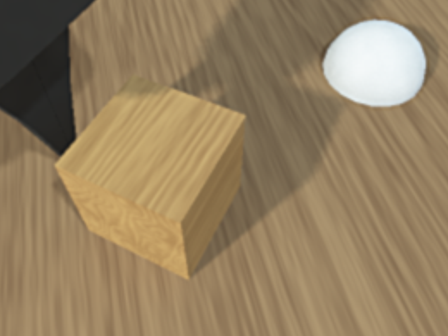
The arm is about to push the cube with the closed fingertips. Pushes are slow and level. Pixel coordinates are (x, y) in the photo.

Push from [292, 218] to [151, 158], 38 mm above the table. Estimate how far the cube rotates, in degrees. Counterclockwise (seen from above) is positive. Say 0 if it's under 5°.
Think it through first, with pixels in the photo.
In the photo, it goes mostly left.
The center of mass is at [160, 177]. Projected to the push's height, it's at [157, 161].
The push's line passes through the center of mass.
Pushing left, through the center of mass, slides it with almost no turn.
Answer: 0
